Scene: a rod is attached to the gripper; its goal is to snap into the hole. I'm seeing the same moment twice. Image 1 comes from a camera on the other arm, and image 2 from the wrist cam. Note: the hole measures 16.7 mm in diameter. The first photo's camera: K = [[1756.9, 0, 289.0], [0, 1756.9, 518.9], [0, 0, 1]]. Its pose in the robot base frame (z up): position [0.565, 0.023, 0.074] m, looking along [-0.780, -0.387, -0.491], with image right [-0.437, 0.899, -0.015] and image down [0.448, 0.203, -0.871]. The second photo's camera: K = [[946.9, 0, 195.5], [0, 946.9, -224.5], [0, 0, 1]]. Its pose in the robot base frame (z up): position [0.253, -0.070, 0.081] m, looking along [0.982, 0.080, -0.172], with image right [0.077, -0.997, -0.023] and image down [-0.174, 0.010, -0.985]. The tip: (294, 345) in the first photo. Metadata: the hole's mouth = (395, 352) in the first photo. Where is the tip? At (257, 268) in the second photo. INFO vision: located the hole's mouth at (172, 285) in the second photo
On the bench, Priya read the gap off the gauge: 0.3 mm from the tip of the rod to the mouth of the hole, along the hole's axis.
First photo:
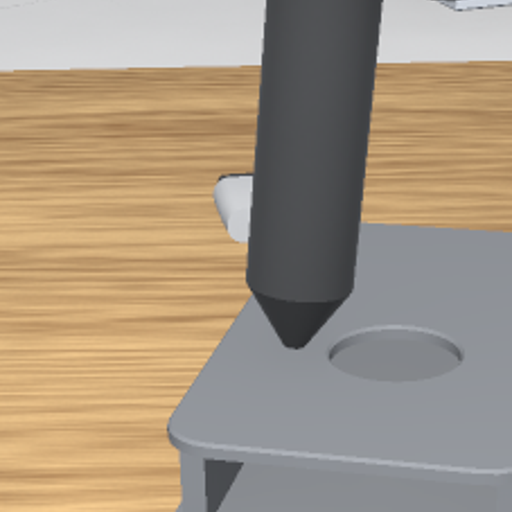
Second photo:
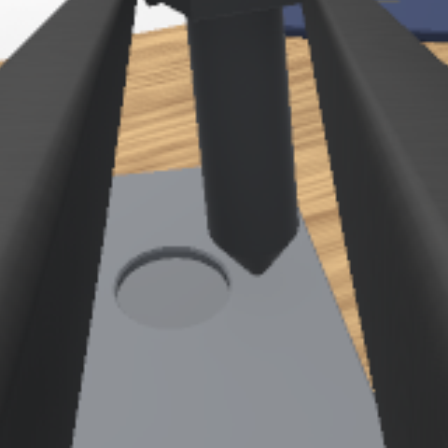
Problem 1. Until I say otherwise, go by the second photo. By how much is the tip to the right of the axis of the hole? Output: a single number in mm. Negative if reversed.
13
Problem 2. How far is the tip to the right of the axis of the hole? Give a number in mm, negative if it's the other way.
13
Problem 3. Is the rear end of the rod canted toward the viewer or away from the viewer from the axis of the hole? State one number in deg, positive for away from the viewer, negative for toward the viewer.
-5
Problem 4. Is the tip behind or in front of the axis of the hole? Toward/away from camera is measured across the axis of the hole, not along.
Behind
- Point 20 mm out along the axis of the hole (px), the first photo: (397, 200)
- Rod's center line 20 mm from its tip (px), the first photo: (307, 191)
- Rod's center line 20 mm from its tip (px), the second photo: (246, 154)
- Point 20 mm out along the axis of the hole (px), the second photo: (169, 161)
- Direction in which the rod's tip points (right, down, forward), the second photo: [0.09, 0.96, 0.26]
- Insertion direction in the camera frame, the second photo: [0.02, 0.98, 0.17]
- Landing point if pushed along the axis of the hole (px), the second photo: (257, 270)
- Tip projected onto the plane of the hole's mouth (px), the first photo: (294, 347)
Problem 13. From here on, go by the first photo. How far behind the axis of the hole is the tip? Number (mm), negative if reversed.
2
